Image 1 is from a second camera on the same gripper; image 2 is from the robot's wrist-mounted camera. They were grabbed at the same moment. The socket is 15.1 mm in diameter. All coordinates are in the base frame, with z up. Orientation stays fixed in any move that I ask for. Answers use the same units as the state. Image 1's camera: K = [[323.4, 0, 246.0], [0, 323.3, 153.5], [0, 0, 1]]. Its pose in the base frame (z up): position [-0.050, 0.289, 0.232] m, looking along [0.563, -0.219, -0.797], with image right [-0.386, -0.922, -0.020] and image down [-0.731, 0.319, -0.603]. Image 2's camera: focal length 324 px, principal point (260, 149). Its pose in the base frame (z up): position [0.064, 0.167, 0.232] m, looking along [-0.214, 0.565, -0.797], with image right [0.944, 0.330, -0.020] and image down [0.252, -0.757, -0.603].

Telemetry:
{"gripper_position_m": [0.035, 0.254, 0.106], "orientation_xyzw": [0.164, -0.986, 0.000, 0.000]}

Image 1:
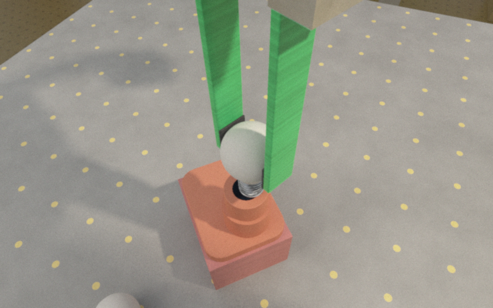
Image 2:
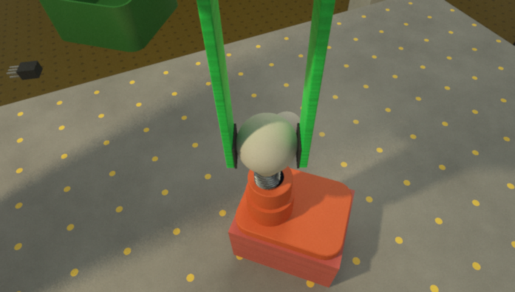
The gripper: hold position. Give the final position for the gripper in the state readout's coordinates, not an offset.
[0.035, 0.254, 0.106]
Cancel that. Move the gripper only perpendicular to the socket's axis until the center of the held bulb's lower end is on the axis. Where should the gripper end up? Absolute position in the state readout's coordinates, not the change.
[0.036, 0.257, 0.106]
